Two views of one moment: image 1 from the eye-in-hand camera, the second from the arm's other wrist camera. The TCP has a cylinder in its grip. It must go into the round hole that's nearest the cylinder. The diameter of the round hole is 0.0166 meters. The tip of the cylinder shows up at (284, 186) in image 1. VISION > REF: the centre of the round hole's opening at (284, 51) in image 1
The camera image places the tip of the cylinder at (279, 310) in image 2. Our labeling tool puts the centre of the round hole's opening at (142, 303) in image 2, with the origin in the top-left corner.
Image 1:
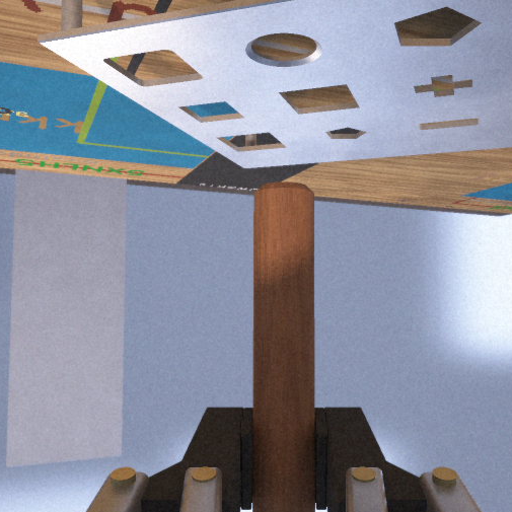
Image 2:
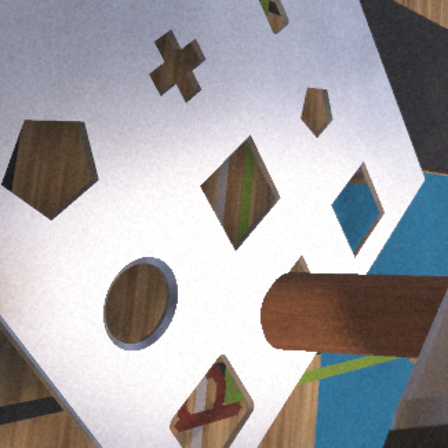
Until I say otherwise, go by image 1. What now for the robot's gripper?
It's lined up and straight, so push it straight in.
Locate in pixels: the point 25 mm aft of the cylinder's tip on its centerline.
(283, 287)
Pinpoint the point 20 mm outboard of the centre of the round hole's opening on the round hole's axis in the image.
(283, 128)
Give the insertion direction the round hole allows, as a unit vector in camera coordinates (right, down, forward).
[0.00, -1.00, 0.07]
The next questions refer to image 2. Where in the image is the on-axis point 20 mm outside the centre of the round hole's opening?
(220, 306)
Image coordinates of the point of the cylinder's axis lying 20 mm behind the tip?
(366, 313)
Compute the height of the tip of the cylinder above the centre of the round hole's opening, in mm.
35 mm
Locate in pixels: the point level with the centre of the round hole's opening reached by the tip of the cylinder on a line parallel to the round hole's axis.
(140, 304)
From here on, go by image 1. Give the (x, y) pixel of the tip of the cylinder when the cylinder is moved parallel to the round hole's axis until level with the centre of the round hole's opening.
(284, 50)
